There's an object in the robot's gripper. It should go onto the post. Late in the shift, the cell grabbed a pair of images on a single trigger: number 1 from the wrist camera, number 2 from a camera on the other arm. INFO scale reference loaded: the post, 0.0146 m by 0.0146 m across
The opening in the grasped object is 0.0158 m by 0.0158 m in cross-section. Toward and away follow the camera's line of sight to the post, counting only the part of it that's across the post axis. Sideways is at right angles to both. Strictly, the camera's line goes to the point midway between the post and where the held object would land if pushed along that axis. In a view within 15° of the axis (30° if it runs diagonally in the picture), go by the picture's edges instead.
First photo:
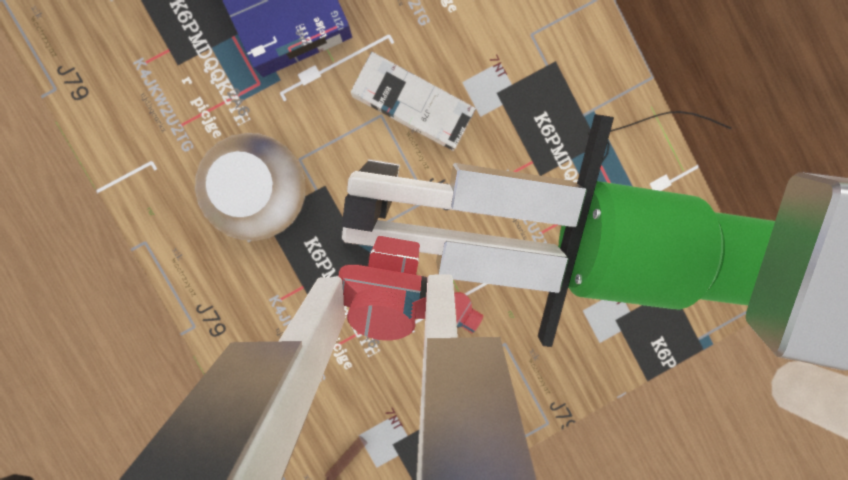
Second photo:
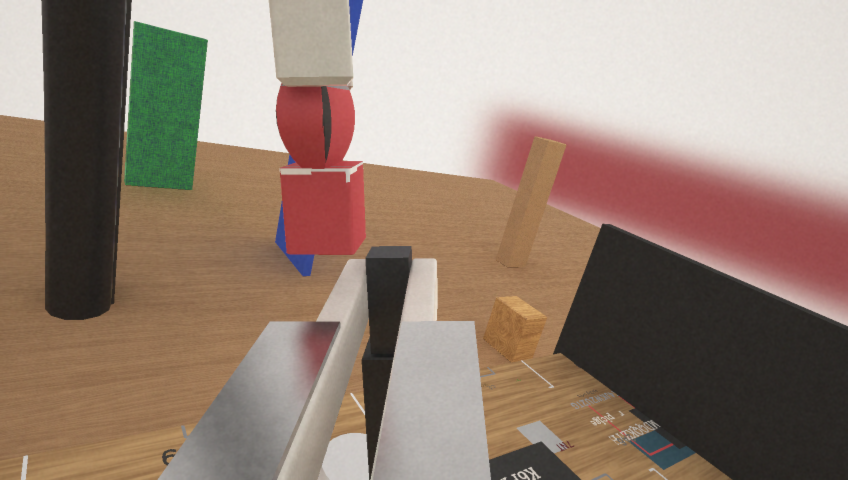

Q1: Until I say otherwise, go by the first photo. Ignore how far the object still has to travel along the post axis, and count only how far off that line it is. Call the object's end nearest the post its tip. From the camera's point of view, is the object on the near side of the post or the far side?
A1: The far side.
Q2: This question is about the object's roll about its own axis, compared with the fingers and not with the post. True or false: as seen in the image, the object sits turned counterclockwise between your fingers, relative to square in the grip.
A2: False
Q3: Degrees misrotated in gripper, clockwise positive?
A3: +12°
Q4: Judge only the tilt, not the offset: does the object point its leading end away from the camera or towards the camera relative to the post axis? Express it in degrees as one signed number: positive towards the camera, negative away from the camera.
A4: -1
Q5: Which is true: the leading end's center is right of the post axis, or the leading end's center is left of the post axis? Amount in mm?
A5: 23.7 mm right
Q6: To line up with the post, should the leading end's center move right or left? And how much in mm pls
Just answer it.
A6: 23.7 mm left
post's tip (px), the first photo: x=358, y=214
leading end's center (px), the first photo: x=395, y=259
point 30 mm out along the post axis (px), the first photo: x=347, y=233
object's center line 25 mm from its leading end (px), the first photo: x=391, y=278
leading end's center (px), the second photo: x=328, y=245
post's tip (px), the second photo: x=389, y=251
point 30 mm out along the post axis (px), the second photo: x=385, y=165
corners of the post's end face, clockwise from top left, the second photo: x=371, y=246, x=411, y=245, x=408, y=257, x=365, y=258
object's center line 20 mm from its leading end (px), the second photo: x=324, y=180
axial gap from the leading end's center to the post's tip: 8.2 mm
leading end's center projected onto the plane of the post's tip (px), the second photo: x=330, y=270
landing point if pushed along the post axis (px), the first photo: x=396, y=253
